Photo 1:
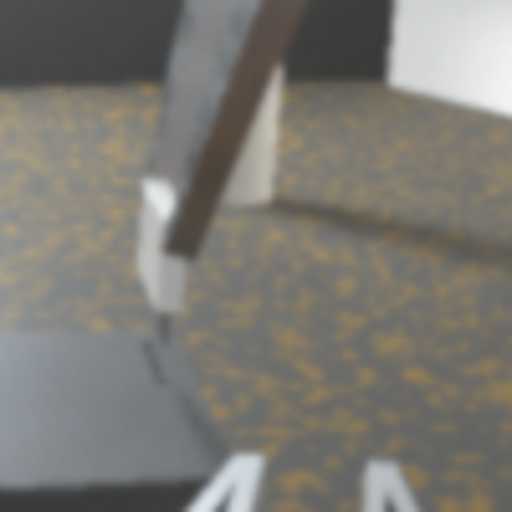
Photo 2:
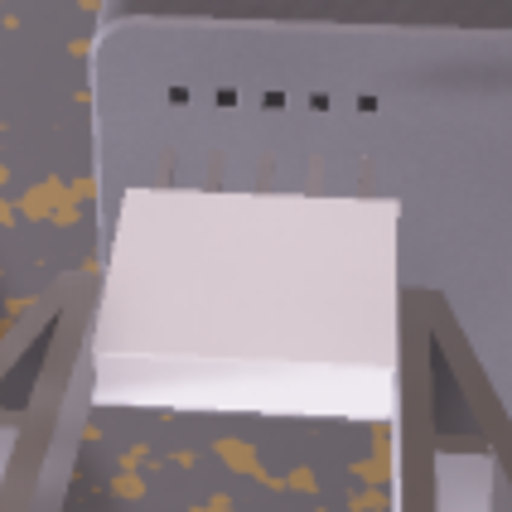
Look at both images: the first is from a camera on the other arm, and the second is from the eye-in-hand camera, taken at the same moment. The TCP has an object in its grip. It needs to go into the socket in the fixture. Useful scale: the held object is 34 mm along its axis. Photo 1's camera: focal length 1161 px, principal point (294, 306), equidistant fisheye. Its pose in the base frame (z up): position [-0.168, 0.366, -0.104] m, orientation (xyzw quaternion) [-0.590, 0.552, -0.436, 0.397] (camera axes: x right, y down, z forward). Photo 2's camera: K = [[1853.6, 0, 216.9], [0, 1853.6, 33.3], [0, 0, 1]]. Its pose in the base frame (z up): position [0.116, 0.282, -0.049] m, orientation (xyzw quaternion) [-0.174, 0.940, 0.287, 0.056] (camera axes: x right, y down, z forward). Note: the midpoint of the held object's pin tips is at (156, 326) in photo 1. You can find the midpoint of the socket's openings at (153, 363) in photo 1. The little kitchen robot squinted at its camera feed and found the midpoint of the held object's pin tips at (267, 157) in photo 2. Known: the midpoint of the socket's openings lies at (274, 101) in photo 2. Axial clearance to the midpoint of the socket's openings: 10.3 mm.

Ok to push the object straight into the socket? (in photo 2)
Yes. It's lined up and straight, so slide it straight in.
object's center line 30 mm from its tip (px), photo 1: (164, 215)
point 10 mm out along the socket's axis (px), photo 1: (156, 328)
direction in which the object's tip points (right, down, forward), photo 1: [-0.11, 0.91, 0.41]
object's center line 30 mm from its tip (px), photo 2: (246, 354)
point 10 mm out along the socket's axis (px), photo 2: (268, 156)
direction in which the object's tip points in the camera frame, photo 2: [0.09, -0.53, 0.84]
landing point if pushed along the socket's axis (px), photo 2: (273, 101)
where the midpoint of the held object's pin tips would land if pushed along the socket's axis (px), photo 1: (153, 362)

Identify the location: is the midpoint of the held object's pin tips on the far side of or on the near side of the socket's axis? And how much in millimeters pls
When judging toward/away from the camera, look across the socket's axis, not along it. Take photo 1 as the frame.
0 mm
